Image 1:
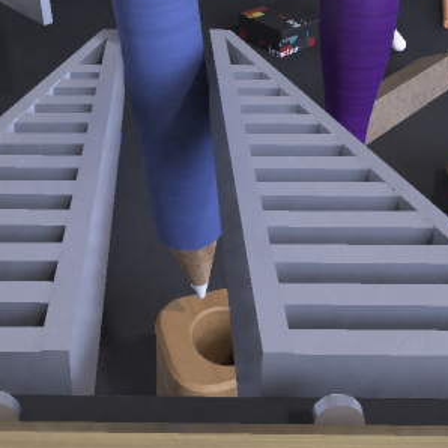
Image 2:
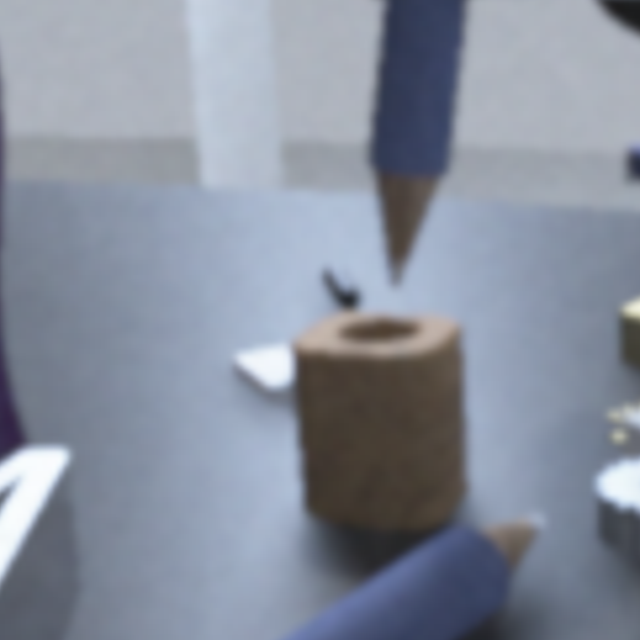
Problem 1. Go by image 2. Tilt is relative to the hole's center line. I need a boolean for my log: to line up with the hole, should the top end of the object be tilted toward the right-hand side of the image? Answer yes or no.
no
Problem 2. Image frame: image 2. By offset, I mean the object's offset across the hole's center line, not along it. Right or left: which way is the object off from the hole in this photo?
It's off to the right.
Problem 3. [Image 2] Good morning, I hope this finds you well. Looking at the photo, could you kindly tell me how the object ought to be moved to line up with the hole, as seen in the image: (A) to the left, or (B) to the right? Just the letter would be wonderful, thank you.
A
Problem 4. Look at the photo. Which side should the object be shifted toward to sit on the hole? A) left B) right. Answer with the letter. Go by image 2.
A
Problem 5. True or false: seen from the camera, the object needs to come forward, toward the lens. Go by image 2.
False
